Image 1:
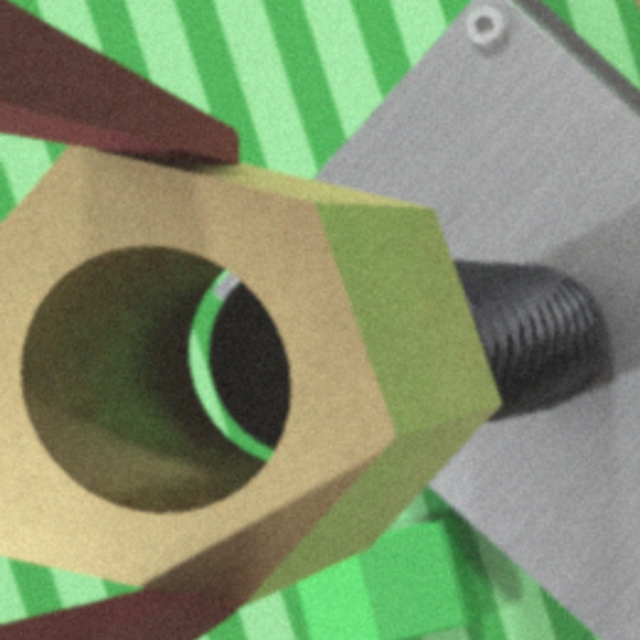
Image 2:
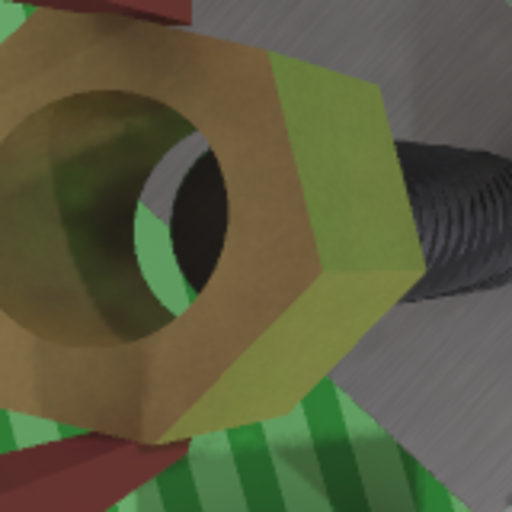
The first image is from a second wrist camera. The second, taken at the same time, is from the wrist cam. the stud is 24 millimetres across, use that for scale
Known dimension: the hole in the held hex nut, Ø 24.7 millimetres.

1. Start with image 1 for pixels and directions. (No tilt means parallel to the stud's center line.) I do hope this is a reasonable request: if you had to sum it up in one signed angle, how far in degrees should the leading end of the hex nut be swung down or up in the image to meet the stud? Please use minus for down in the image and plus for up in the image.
-3°

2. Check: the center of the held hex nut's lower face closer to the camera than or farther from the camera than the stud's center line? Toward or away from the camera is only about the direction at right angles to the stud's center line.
closer

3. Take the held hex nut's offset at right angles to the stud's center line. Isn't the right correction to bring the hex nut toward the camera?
No
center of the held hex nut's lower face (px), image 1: (303, 357)
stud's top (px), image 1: (306, 356)
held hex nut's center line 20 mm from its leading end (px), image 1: (159, 380)
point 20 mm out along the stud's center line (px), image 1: (166, 367)
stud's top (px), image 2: (264, 225)
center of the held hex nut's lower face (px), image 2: (241, 225)
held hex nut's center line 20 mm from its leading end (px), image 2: (103, 218)
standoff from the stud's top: 2.3 mm
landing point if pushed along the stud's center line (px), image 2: (254, 225)
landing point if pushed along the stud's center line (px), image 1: (316, 356)
